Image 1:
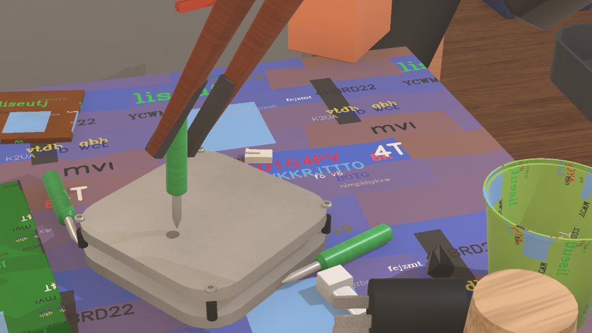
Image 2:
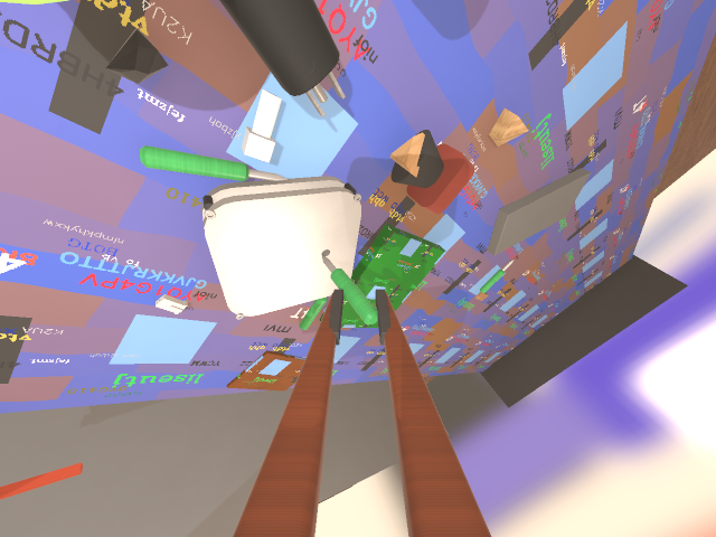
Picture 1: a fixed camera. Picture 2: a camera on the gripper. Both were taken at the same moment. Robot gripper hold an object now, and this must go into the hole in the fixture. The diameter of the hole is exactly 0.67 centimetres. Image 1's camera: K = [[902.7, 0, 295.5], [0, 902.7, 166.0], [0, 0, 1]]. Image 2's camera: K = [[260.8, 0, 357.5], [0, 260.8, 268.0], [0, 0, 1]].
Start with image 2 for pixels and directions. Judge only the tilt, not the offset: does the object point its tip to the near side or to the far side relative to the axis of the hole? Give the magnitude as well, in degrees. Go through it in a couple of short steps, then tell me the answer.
If it were straight, the object would be seen about 45° from end-on
It's seen about 40° from end-on
Its rear end leans 45 - 40 = 5° to the near side, so its tip points to the far side
Answer: 5 degrees to the far side

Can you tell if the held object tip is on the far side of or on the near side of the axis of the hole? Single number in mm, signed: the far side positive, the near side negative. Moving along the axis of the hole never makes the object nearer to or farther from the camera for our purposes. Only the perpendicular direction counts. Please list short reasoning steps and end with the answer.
Image 2: tip at x=322, y=255, hole at x=325, y=253
Image 1: tip at x=176, y=227, hole at x=172, y=234
Let g be the gap along the axis, d the offset away from image 2's camera, and s the offset to the right in image 2
s ≈ -3.4 mm
In image 2 it looks 0.5 mm out along the axis: 0.71 g + 0.71 d + 0.01 s = 0.5
In image 1 it looks 2.3 mm across the axis (right is positive): -0.92 d - 0.39 s = 2.3
Solving: g = 1.8 mm, d = -1.1 mm
Answer: -1.1

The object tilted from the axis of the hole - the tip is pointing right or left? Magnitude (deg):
6 degrees left

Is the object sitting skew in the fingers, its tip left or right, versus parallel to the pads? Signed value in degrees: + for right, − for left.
-30

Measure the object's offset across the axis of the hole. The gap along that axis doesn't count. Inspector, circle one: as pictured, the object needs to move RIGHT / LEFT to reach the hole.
Right

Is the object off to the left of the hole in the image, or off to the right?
It's off to the left.
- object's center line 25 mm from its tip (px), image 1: x=176, y=189
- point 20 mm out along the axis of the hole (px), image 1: x=169, y=200
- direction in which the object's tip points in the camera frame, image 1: [-0.08, 0.78, 0.62]
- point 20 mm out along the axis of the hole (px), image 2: x=336, y=270
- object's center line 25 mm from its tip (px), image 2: x=337, y=274
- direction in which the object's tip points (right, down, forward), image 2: [-0.50, -0.53, 0.68]
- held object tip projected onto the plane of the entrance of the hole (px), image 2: x=321, y=254
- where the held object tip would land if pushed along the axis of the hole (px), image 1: x=177, y=230

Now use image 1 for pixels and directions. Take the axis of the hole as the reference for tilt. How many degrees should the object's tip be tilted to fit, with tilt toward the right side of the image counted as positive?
3°

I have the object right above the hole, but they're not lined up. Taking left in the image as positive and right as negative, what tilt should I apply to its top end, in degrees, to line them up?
3°
